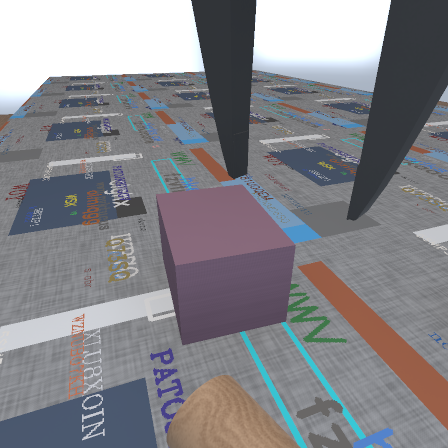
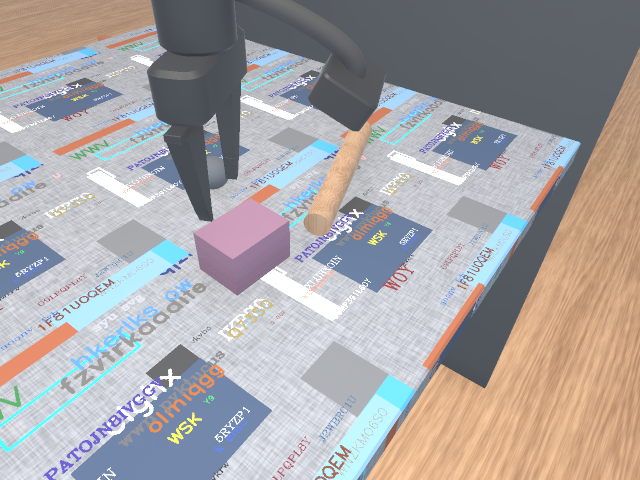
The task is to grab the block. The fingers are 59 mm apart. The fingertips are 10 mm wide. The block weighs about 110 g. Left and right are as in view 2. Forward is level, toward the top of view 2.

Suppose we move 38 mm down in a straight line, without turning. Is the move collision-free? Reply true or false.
false
